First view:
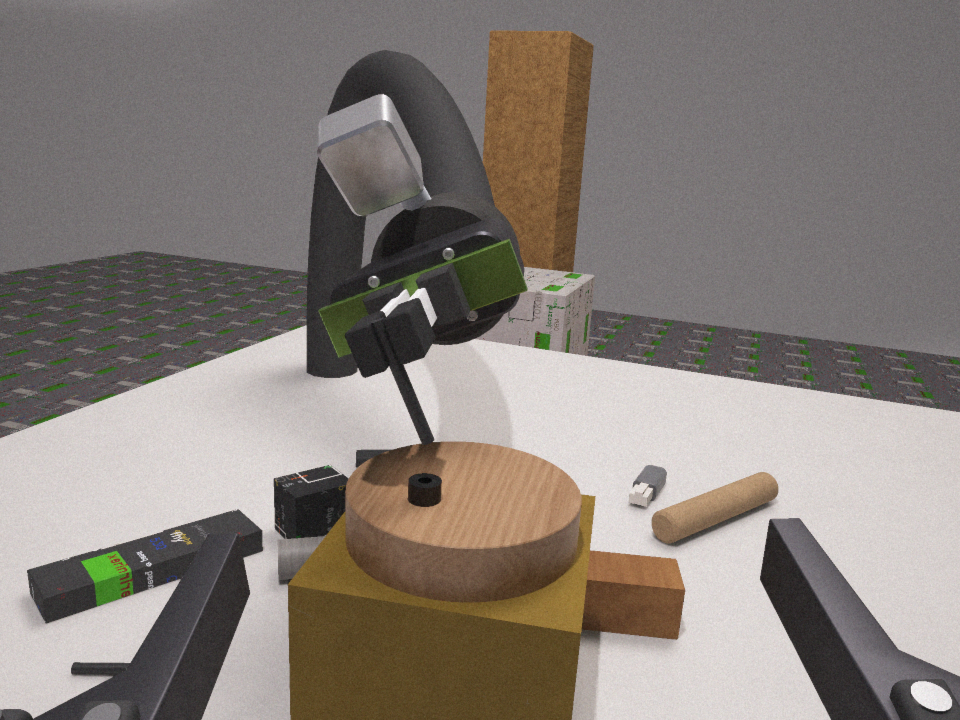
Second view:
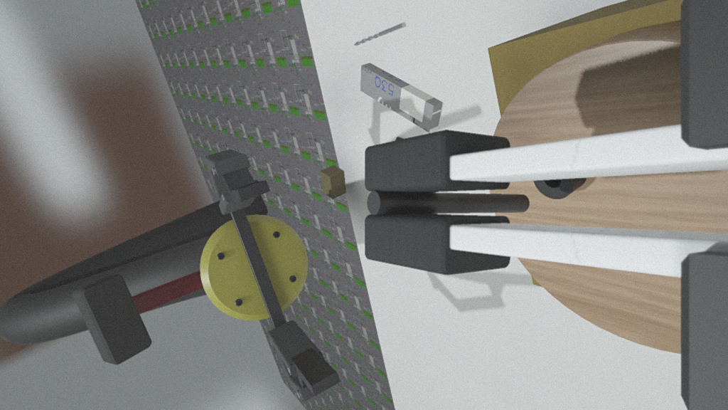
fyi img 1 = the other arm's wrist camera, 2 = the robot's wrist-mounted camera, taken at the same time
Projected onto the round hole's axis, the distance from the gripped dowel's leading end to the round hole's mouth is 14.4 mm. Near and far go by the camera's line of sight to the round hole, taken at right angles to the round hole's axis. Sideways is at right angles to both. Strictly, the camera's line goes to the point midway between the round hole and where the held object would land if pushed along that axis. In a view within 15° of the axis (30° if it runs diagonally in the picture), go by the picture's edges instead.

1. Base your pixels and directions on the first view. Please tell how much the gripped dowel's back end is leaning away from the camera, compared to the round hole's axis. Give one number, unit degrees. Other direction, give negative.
4
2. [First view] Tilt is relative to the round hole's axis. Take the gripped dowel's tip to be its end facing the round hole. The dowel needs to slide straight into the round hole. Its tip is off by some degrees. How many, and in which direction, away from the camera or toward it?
4 degrees, toward the camera.
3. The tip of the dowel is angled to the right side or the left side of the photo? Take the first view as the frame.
It is angled to the right side.
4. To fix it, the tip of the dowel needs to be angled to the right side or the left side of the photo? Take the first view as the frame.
It needs to be angled to the left side.
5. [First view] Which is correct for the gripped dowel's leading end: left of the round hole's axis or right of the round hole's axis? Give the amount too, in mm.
Right, 0.6 mm
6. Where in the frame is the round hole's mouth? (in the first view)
(425, 480)
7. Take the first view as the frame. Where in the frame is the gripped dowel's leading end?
(428, 441)
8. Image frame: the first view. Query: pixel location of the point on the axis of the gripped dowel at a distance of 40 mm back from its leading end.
(383, 334)
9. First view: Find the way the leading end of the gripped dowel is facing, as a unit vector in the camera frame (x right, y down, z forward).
[0.35, 0.91, 0.23]
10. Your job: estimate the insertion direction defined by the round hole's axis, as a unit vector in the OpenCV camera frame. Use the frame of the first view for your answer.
[-0.06, 0.96, 0.28]
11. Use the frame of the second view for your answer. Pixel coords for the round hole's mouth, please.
(552, 179)
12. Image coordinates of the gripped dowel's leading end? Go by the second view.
(521, 203)
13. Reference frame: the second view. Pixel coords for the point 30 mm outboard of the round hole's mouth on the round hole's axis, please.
(481, 228)
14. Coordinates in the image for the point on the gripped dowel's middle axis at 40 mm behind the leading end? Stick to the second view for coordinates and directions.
(394, 202)
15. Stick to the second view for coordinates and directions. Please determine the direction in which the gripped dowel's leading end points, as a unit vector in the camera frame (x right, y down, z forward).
[0.84, 0.00, 0.54]
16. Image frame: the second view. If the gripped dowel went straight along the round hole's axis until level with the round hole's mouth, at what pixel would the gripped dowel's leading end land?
(552, 181)
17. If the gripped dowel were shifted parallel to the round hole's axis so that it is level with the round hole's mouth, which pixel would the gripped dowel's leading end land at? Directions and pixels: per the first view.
(426, 480)
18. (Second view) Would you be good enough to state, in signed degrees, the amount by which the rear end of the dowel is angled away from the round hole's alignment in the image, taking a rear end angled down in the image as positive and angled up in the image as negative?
-21°
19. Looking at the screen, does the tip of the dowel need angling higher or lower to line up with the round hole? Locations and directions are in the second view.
Higher
